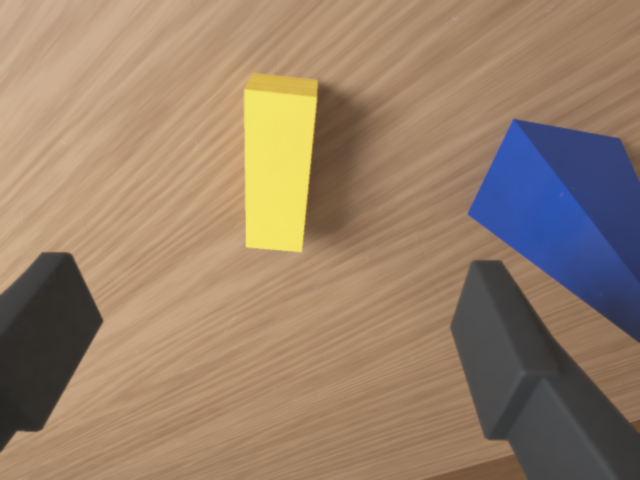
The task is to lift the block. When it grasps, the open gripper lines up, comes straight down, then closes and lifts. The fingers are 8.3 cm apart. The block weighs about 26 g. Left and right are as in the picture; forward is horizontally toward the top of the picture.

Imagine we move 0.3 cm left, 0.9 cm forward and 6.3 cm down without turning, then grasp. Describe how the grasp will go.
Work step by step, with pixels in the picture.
Open fingertips: (159, 135) and (405, 139)
Their height above the table: 2.3 cm
Way in: clear.
Between the pads: nothing. They close 0.4 cm short of it.
Answer: The fingers miss it, and close on air.

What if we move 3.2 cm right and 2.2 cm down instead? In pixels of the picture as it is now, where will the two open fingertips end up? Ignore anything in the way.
(247, 231) and (557, 237)

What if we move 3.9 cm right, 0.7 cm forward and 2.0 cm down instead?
(272, 215) and (599, 221)

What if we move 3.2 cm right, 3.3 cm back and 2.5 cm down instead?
(259, 306) and (514, 311)

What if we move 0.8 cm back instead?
(102, 314) and (451, 320)

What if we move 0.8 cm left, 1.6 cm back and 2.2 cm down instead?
(115, 274) and (398, 279)
